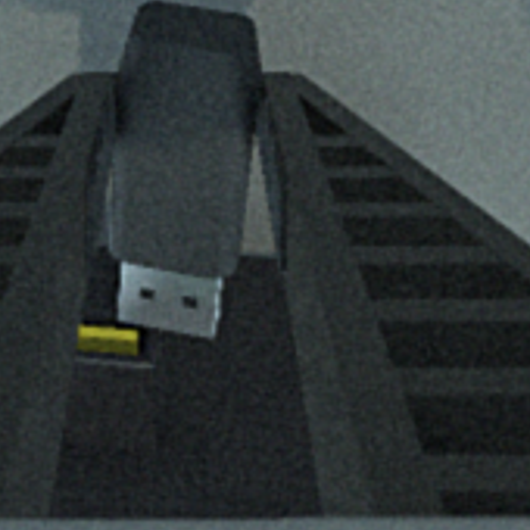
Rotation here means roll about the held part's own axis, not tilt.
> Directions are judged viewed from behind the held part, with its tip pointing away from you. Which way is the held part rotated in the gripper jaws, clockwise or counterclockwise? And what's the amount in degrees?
Clockwise, 11 degrees

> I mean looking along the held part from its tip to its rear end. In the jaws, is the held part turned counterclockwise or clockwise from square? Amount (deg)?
Counterclockwise, 11 degrees

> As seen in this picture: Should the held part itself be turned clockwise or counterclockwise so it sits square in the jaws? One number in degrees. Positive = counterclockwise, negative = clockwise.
11
